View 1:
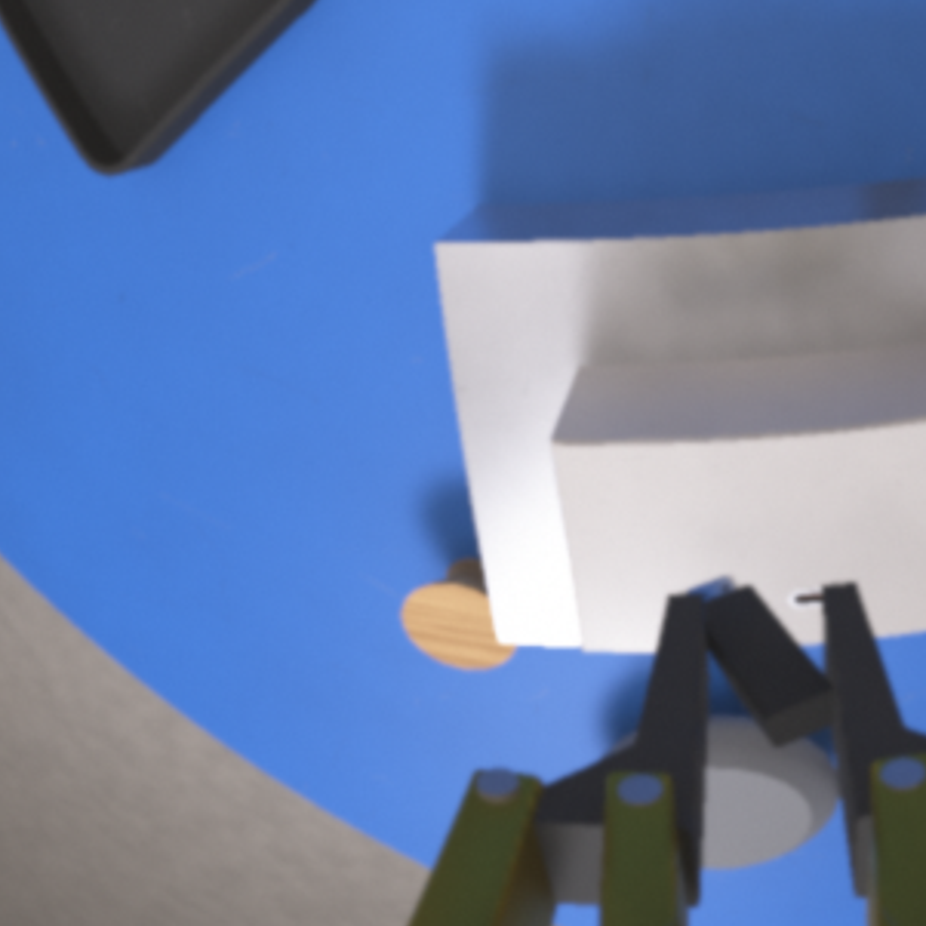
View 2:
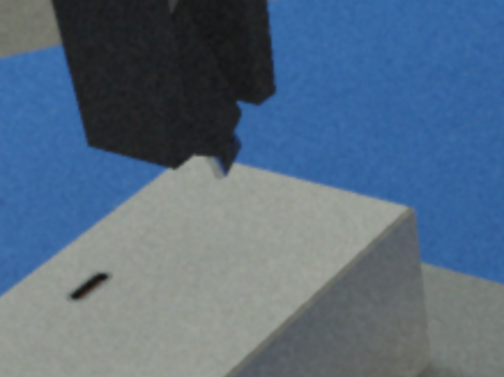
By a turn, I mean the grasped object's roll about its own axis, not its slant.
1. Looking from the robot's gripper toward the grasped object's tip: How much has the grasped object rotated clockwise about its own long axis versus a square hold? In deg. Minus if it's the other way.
-8
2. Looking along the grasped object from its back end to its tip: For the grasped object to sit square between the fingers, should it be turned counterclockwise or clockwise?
clockwise
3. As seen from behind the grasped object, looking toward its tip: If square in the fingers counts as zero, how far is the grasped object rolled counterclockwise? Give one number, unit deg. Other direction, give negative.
8
